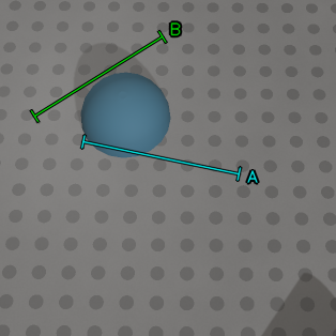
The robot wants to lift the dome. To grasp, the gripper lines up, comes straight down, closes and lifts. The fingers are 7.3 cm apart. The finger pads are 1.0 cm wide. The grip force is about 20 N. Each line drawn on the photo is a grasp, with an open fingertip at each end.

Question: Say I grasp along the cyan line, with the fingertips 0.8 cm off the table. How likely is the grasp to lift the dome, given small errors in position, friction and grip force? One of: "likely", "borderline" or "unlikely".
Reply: unlikely
